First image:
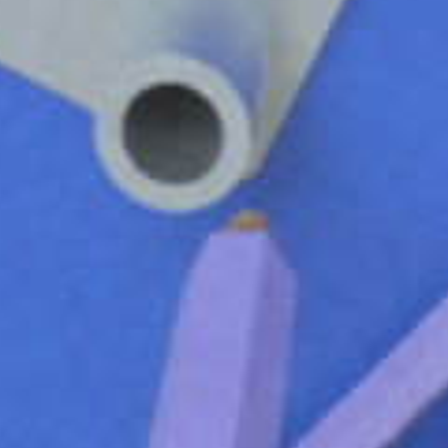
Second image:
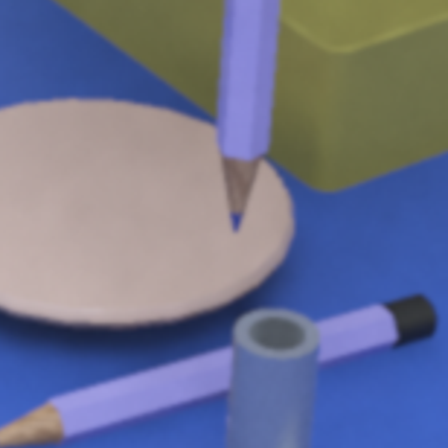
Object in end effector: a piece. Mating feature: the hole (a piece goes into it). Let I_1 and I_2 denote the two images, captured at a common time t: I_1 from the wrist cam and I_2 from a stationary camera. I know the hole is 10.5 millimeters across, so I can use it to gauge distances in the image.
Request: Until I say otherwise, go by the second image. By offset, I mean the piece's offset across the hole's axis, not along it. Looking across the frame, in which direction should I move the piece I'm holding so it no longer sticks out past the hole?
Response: To the right.

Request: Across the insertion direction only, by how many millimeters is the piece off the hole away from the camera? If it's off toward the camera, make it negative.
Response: +3 mm
